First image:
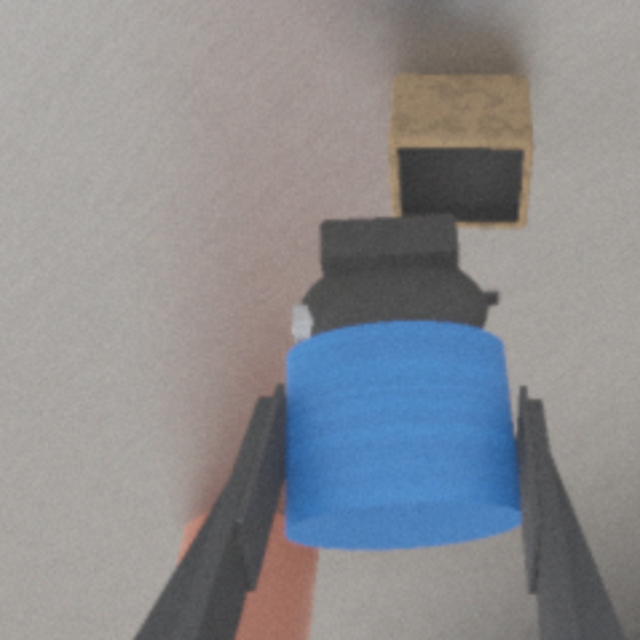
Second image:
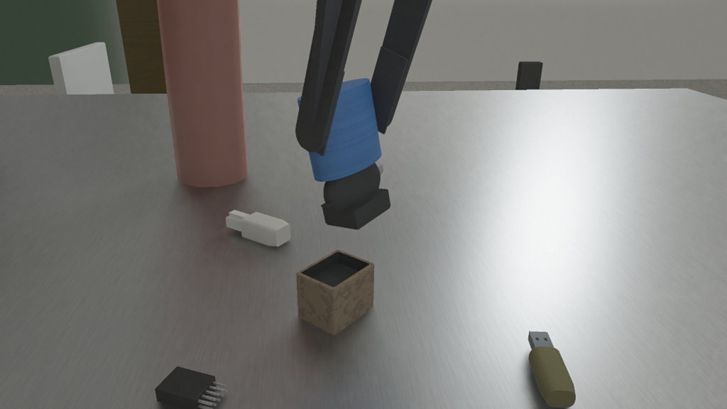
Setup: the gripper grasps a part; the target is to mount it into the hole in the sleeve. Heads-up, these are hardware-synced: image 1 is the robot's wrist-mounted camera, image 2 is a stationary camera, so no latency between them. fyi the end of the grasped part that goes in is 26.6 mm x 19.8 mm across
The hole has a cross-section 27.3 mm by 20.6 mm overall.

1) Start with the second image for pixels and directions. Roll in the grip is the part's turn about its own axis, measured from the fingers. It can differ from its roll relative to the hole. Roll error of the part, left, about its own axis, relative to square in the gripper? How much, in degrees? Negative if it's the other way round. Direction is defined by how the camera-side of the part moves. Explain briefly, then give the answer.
Across its tip, its midline runs from (343, 214) to (374, 218)
Square in the fingers, that would run from (343, 214) to (374, 218)
So it's rolled about 0°
Answer: 0

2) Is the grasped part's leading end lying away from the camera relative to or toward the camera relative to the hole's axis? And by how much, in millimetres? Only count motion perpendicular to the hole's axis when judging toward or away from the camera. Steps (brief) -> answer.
The second image: tip at (358, 216), hole at (335, 268)
The first image: tip at (390, 247), hole at (460, 186)
Let g be the gap along the axis, d the offset away from the second image's camera, and s the offset to the right in the second image
s ≈ 11.0 mm
In the second image it looks 24.3 mm out along the axis: 0.87 g + 0.5 d - 0.01 s = 24.3
In the first image it looks -14.2 mm across the axis (right is positive): -0.78 d - 0.63 s = -14.2
Solving: g = 22.7 mm, d = 9.3 mm
Answer: away, 9.3 mm

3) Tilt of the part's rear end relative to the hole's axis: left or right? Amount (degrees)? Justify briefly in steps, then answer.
Tip at (358, 216)
50 mm back along its center line: (339, 113)
If it were straight, that would be at (359, 112)
The difference has a component of 20.5 px left
At about 2.28 px/mm, that's 20.5 / 2.28 = 9.0 mm
Its rear end leans asin(9.0 / 50) = 10° that way, so its tip points right
Answer: left, 10°

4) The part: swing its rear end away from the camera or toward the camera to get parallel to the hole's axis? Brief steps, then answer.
Tip at (358, 216)
50 mm back along its center line: (339, 113)
If it were straight, that would be at (359, 112)
The difference has a component of 1.0 px away from the camera
At about 0.53 px/mm, that's 1.0 / 0.53 = 1.9 mm
Its rear end leans asin(1.9 / 50) = 2° that way, so its tip points toward the camera
Answer: toward
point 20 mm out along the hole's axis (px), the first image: (459, 248)
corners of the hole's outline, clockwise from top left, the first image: (396, 146), (525, 148), (518, 223), (400, 222)
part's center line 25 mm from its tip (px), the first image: (395, 351)
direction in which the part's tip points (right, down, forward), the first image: [-0.08, -0.89, 0.45]
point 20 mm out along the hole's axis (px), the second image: (335, 230)
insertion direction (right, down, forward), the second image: [-0.01, 0.92, 0.40]
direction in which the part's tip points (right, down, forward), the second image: [0.17, 0.92, 0.36]
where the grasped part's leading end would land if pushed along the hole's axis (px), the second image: (358, 258)
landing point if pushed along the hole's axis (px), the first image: (395, 176)
